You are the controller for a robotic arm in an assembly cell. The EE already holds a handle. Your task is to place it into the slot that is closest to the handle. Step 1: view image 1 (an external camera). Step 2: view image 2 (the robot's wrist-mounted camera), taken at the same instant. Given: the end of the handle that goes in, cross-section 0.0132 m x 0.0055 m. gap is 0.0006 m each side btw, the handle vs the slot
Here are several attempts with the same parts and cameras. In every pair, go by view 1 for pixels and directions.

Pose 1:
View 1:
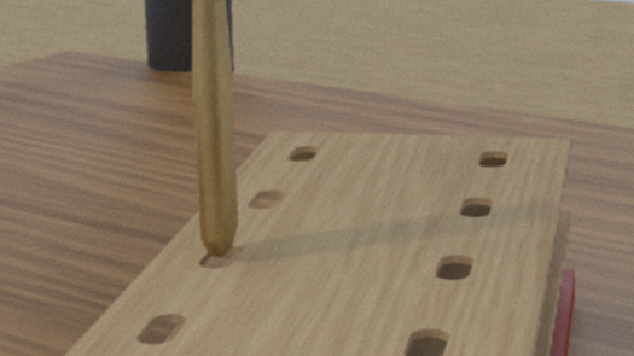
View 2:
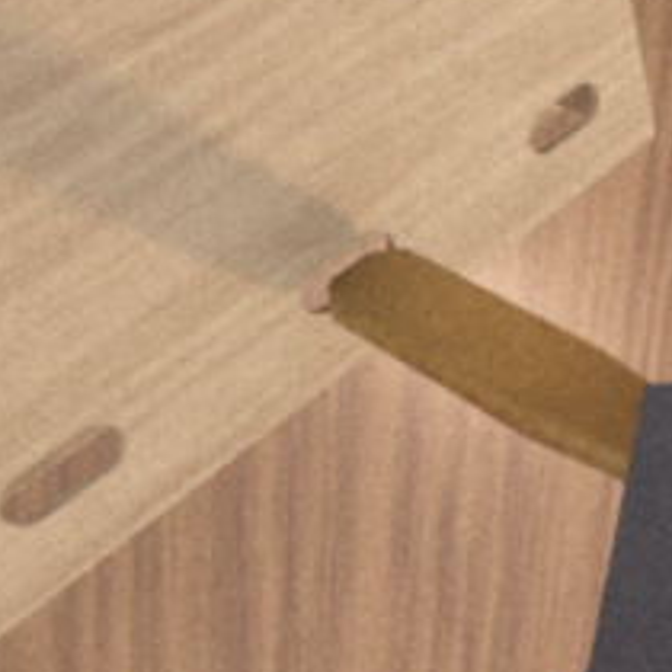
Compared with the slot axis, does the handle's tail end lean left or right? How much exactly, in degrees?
0°
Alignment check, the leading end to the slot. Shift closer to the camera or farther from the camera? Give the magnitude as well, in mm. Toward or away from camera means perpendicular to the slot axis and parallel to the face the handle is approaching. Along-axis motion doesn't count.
0.0 mm
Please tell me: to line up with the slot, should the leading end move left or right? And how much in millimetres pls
0.0 mm
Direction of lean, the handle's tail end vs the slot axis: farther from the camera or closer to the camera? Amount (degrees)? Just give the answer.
0°
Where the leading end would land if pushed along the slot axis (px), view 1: [220, 256]
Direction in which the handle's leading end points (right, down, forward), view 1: [0.04, 0.97, 0.25]
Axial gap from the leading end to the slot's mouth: 1.2 mm

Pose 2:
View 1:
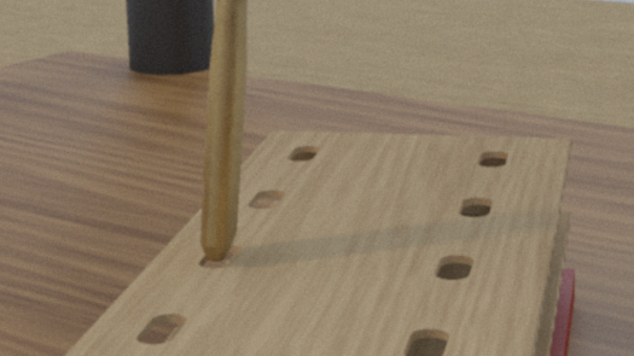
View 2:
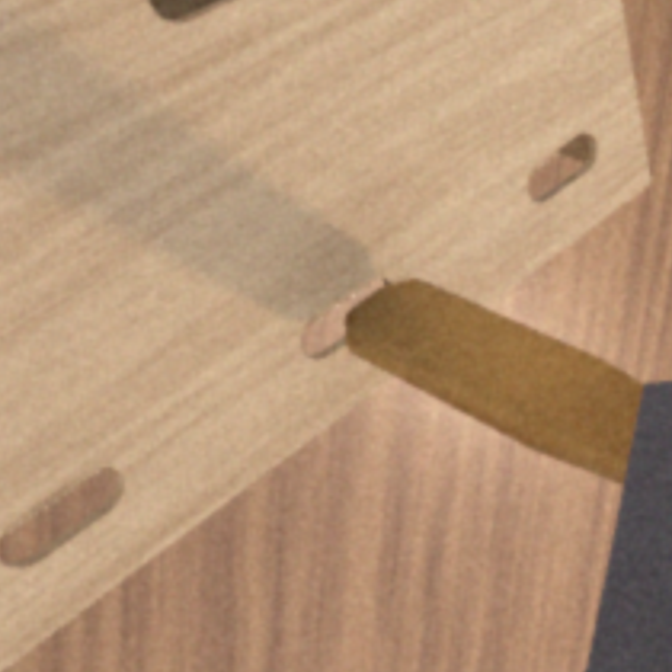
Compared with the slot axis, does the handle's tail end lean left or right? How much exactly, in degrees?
6° right
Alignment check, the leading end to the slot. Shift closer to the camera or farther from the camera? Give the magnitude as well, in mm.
2.7 mm farther
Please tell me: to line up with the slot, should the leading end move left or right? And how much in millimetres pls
0.6 mm right
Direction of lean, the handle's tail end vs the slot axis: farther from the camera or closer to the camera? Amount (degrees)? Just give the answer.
1° closer
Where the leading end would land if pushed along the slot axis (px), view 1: [217, 260]
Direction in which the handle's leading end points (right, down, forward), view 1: [-0.06, 0.96, 0.27]
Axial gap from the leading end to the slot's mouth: 1.2 mm
